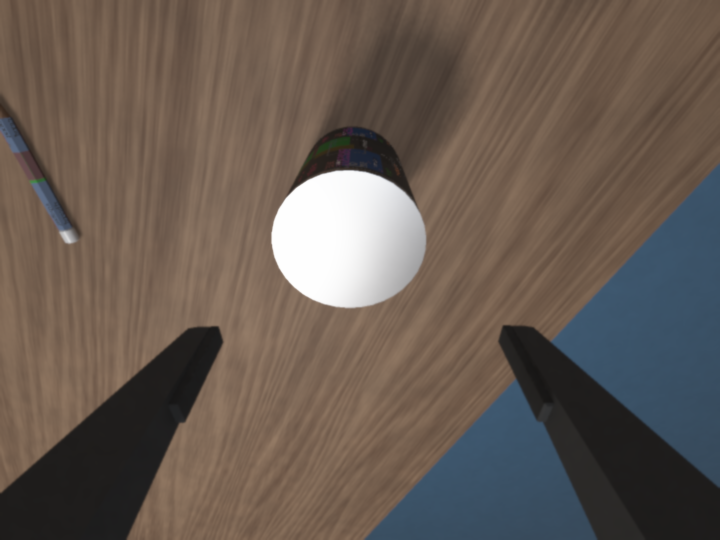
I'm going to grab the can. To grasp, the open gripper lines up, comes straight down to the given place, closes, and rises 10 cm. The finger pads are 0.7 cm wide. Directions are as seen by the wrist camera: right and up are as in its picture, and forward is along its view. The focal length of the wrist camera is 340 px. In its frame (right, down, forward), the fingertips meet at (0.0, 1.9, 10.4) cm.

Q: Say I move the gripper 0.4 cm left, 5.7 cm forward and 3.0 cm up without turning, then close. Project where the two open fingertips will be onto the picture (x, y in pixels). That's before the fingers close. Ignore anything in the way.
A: (262, 246) and (442, 246)

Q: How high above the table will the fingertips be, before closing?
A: 11.3 cm

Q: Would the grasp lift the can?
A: No.

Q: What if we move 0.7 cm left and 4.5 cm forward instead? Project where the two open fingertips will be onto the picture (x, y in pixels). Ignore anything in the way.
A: (248, 314) and (441, 313)

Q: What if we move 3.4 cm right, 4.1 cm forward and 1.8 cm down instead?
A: (341, 358) and (540, 357)

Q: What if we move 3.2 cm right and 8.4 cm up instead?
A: (325, 58) and (602, 57)

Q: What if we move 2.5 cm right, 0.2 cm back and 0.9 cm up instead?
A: (302, 304) and (586, 303)
